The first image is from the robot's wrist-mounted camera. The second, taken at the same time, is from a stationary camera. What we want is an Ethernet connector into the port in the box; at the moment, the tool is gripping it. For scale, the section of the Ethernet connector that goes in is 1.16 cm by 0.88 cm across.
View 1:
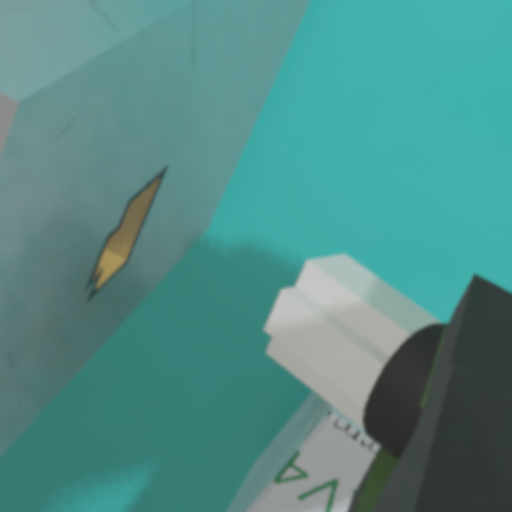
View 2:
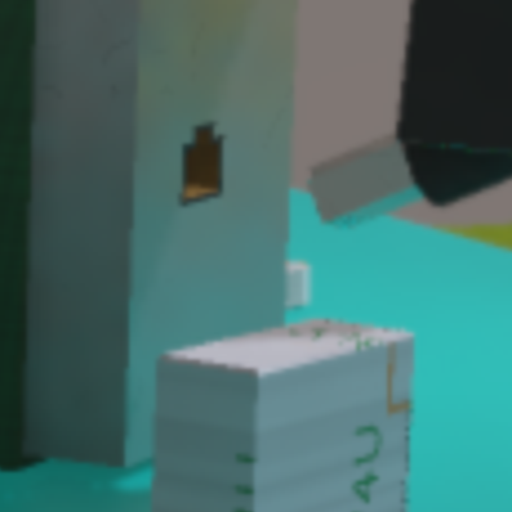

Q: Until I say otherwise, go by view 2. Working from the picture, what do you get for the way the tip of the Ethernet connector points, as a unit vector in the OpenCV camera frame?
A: [-0.89, 0.36, 0.27]
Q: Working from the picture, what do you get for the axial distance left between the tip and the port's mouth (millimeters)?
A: 19.8
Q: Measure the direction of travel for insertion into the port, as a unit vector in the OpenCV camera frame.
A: [-0.93, -0.11, 0.36]
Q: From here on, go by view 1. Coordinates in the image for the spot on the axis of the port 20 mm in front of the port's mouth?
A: [296, 317]
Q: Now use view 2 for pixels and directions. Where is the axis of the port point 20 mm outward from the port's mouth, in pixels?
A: [329, 183]
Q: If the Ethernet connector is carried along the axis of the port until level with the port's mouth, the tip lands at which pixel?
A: [201, 191]
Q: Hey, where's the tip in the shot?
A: [327, 205]
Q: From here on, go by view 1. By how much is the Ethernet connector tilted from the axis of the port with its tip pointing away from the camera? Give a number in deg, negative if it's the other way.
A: +26
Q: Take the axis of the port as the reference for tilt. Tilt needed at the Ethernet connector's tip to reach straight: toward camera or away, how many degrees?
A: Toward, 26°
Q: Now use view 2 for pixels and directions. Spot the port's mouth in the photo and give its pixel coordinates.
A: [202, 170]
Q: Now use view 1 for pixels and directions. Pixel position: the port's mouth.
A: [127, 232]
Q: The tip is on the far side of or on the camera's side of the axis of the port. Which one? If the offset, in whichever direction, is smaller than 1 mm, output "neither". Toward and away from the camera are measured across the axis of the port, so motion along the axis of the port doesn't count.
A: far side
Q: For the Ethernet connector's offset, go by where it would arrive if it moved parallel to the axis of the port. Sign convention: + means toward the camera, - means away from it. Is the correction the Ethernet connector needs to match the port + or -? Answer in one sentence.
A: The correction is +.
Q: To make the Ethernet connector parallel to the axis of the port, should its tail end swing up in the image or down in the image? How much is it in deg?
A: 9° up
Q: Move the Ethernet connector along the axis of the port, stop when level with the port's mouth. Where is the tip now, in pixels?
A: [141, 219]
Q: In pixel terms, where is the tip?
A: [304, 301]
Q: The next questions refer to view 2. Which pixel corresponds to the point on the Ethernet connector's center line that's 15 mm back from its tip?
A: [421, 166]
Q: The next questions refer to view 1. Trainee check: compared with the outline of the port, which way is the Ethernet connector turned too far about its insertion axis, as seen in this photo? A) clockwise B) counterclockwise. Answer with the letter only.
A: A
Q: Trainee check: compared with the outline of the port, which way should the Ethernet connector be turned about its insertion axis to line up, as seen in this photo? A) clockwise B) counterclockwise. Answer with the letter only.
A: B
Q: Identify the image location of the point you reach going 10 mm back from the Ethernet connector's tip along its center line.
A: [370, 350]
